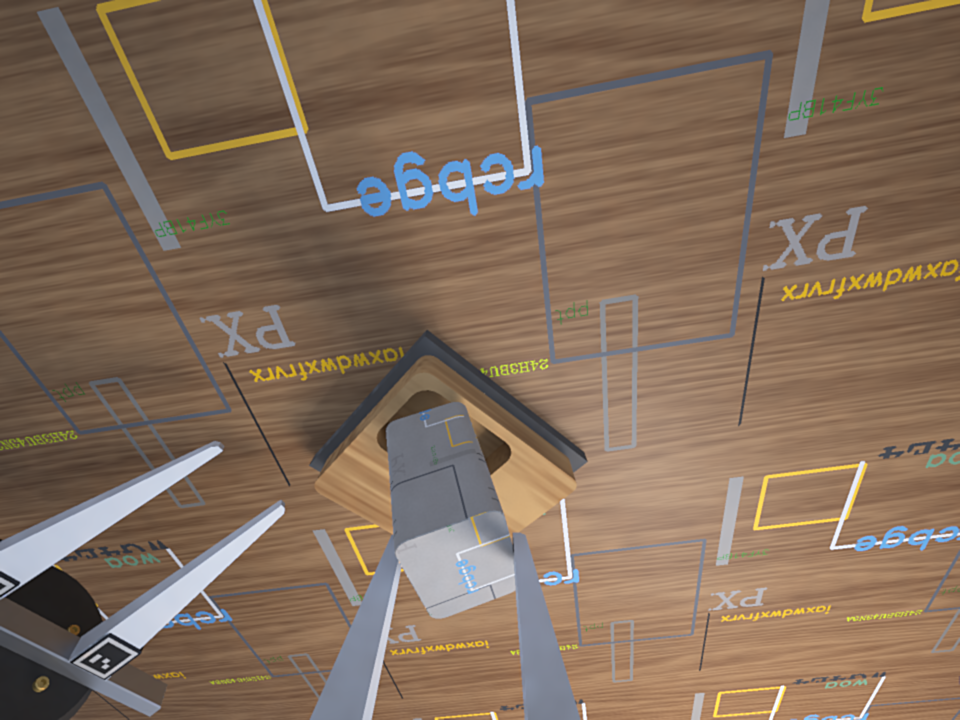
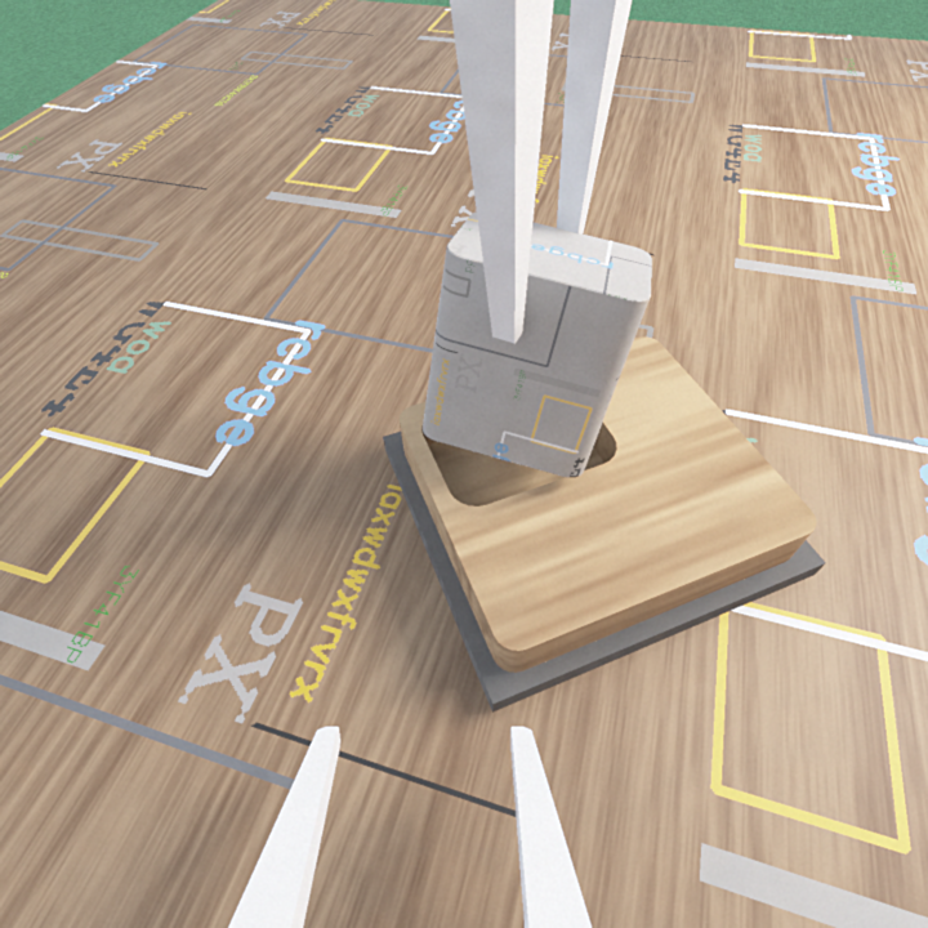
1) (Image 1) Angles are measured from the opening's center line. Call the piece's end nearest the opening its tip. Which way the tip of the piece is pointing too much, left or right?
It points too much to the left.

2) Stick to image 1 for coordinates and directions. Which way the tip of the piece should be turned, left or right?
It should be turned to the right.

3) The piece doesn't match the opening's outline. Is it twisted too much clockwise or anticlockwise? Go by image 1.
clockwise

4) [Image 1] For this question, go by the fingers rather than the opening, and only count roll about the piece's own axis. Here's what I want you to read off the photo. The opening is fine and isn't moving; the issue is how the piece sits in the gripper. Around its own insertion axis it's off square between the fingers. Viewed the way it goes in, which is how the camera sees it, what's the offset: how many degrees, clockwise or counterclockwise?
10.9 degrees counterclockwise

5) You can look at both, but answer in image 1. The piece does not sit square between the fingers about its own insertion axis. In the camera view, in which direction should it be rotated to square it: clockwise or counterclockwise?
Clockwise

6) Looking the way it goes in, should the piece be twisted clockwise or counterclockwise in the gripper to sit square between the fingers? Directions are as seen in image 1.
It should be twisted clockwise in the gripper.

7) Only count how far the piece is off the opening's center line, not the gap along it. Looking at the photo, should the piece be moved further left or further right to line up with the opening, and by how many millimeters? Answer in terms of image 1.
Further right, 2.4 mm

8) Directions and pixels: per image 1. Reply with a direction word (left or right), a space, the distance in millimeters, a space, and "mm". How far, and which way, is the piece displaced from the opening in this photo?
left 2.4 mm

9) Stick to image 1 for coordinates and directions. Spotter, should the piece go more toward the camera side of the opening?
No

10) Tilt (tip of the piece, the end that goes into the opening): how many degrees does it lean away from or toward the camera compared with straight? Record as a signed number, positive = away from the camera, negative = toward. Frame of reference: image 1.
-1.9°
